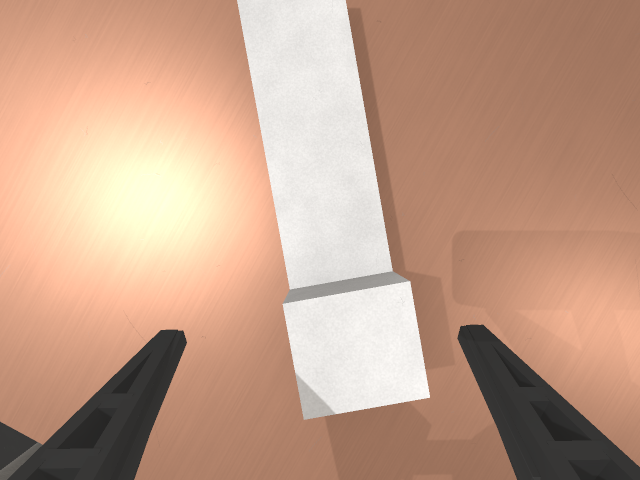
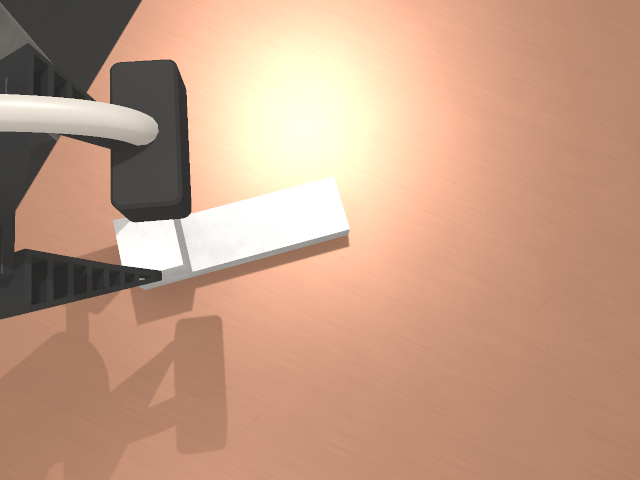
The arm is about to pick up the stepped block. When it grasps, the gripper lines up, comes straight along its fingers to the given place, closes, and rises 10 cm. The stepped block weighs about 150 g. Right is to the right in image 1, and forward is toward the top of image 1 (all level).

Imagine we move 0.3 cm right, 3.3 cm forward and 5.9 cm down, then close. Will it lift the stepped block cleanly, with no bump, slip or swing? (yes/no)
yes

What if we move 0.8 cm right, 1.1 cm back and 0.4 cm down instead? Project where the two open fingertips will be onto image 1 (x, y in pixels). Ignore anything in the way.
(218, 370) and (478, 365)

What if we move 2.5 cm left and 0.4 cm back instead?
(94, 352) and (366, 348)

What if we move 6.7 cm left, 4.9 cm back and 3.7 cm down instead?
(49, 433) and (242, 430)

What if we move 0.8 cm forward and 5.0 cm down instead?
(232, 279) and (410, 276)

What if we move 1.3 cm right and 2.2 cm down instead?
(249, 315) and (469, 311)

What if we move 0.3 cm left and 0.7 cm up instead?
(161, 344) and (456, 340)
